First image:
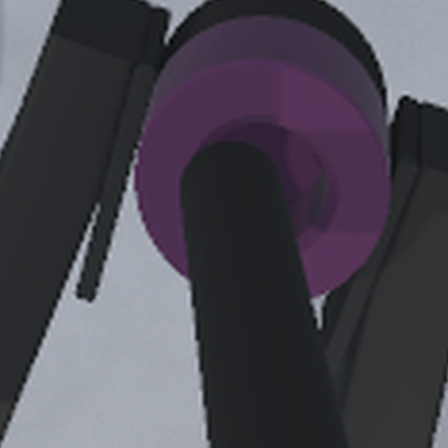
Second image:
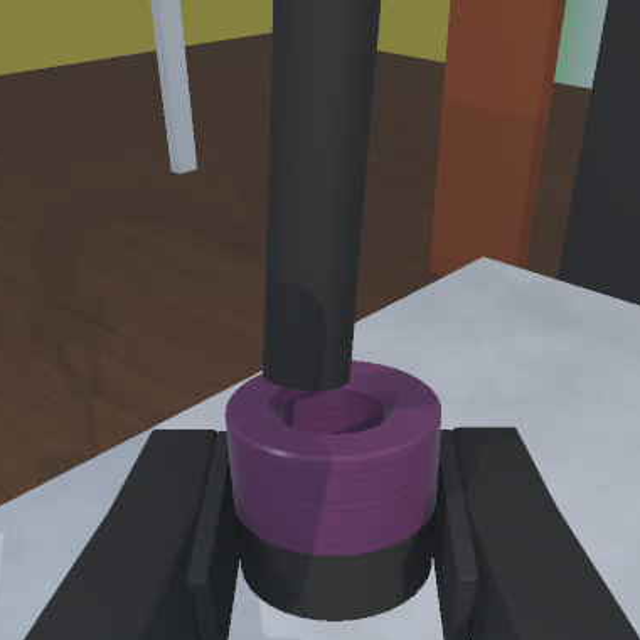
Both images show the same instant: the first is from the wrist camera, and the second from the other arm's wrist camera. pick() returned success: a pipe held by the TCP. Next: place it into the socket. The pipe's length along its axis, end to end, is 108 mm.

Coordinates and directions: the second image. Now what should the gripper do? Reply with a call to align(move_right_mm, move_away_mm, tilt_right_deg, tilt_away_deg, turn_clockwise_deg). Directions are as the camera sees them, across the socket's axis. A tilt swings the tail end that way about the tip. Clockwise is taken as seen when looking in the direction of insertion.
align(3.2, -0.3, -5, -6, 0)
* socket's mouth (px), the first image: (262, 190)
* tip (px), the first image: (231, 192)
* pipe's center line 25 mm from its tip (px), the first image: (248, 284)
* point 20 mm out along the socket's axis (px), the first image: (254, 274)
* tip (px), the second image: (306, 375)
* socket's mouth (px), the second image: (333, 403)
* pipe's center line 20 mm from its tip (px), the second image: (316, 200)
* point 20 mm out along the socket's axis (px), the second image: (330, 238)
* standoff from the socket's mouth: 3.6 mm
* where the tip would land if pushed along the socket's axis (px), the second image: (307, 402)
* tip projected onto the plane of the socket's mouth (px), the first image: (233, 178)
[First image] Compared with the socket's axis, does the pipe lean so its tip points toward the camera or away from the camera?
away
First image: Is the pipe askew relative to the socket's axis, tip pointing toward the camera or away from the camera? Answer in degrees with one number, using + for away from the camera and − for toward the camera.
5
